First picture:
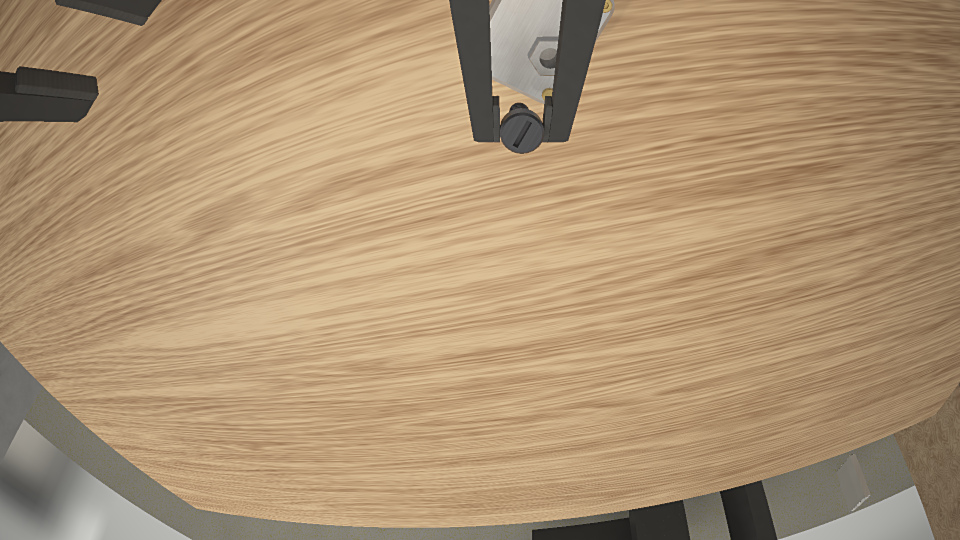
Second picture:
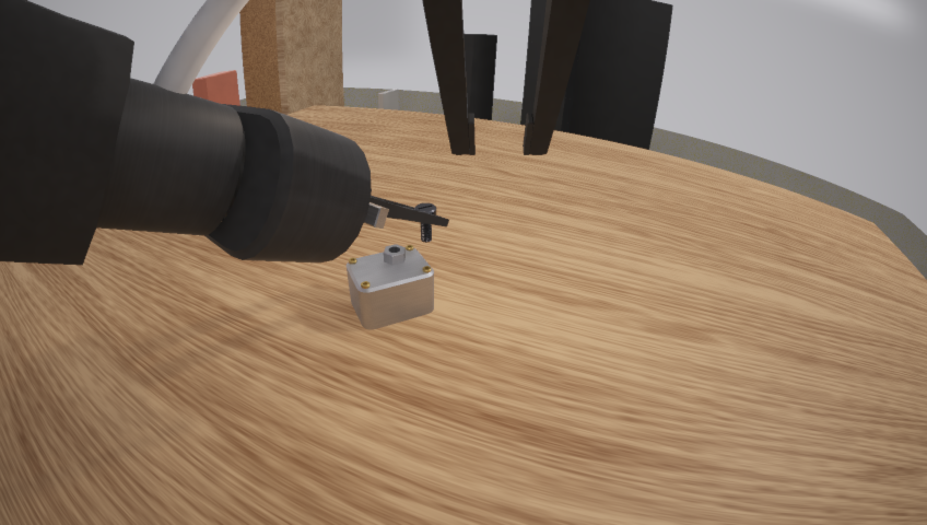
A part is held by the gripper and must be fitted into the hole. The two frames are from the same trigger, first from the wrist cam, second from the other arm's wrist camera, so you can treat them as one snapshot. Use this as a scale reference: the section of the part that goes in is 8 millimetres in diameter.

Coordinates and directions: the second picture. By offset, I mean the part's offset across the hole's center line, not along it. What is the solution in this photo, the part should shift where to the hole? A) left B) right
A
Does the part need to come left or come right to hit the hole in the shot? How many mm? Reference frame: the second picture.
Left, 22.8 mm
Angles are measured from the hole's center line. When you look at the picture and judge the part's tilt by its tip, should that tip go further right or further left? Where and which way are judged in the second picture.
The tip should go further left.
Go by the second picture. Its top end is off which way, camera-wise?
Toward the camera.
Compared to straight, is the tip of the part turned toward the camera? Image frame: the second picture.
No
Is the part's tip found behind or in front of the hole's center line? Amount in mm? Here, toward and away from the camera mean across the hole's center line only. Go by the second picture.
8.2 mm behind
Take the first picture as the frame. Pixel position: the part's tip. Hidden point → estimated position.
[519, 111]
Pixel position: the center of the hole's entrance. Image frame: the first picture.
[550, 58]
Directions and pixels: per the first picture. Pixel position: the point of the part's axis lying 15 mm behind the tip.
[520, 123]
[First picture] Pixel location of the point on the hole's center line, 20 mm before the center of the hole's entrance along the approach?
[556, 71]
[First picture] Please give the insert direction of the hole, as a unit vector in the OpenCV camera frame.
[0.03, -0.64, 0.77]
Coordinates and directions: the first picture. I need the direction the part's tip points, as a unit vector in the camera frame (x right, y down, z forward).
[0.04, -0.60, 0.80]
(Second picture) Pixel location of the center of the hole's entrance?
[394, 249]
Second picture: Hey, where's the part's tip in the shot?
[426, 239]
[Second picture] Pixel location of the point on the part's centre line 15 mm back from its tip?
[425, 221]
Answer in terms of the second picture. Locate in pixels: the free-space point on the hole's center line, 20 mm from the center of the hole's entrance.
[393, 224]
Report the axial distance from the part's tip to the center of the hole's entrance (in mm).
2.6
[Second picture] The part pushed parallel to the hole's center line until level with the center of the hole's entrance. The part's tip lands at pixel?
[426, 242]
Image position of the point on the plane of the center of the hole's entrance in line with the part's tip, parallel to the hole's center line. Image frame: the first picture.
[518, 109]
